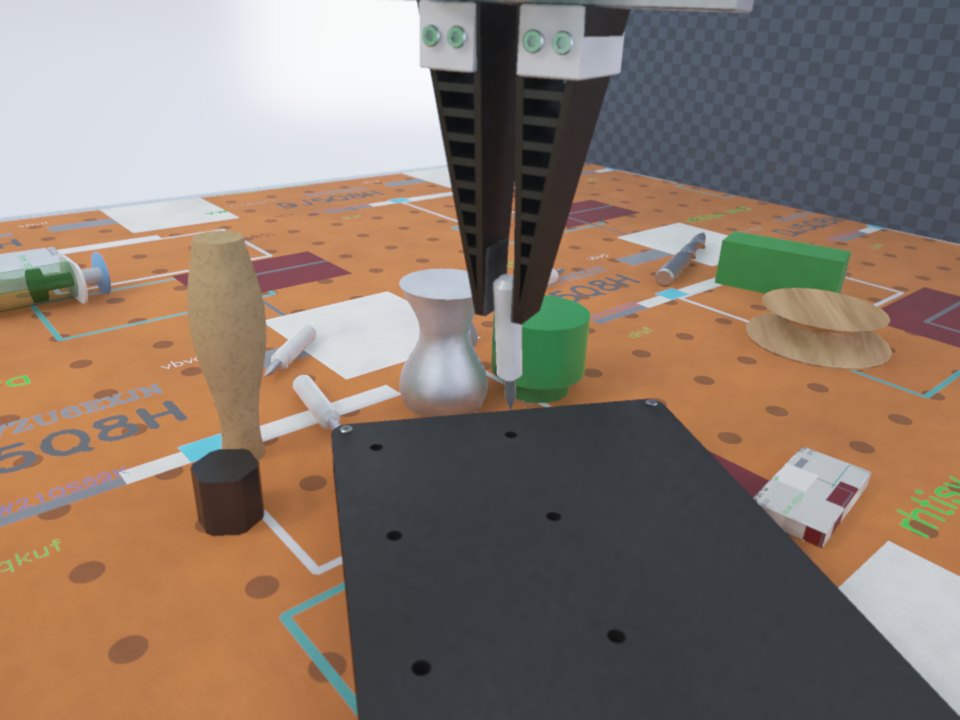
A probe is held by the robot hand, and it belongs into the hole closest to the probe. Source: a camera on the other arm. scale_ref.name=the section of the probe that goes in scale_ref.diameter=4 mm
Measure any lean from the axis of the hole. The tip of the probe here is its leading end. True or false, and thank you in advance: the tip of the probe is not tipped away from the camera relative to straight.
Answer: False
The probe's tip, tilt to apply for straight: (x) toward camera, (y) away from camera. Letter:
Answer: x
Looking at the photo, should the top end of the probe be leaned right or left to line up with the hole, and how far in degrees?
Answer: Right, 4.0°
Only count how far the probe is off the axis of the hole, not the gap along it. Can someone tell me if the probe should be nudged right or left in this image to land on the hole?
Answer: It should be nudged right.
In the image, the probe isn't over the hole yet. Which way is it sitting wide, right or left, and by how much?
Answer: Left, 1 mm
